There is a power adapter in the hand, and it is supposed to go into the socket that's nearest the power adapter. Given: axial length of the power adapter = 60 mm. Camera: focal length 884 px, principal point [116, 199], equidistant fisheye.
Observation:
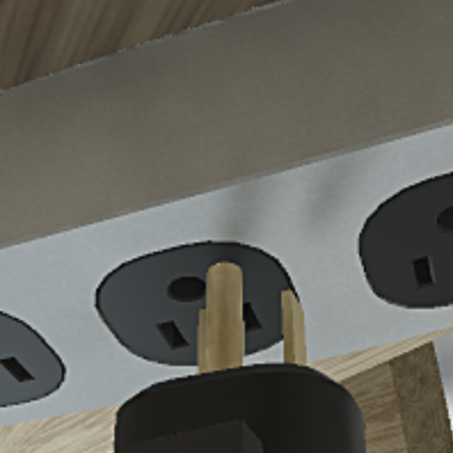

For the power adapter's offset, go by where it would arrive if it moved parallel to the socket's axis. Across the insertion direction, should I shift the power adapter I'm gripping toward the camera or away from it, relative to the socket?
I should shift it away from the camera.

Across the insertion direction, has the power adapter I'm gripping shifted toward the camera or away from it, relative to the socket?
It has shifted toward the camera.

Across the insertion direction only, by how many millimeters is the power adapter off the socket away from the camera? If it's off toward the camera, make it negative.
-10.9 mm

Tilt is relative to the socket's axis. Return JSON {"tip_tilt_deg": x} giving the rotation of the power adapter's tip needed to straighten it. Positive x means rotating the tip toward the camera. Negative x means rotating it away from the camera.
{"tip_tilt_deg": -3}

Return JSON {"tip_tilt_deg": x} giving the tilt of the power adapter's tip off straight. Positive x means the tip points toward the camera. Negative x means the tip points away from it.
{"tip_tilt_deg": 3}

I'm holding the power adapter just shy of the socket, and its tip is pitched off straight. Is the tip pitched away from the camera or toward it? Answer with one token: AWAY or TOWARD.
TOWARD

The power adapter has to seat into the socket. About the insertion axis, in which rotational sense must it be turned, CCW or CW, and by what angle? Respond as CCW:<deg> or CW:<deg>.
CW:4

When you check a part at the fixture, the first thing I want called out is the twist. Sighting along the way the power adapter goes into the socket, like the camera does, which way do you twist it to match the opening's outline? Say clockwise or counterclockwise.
clockwise

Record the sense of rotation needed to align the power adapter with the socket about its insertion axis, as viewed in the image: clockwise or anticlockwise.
clockwise

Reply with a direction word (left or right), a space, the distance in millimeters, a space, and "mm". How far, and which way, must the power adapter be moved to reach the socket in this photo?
left 6.1 mm

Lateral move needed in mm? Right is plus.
-6.1 mm

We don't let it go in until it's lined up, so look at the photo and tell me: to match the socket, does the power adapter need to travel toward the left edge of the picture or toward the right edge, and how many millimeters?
Toward the left edge, 6.1 mm

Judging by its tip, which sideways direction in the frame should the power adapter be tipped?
Left

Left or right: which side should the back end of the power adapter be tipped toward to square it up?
Right
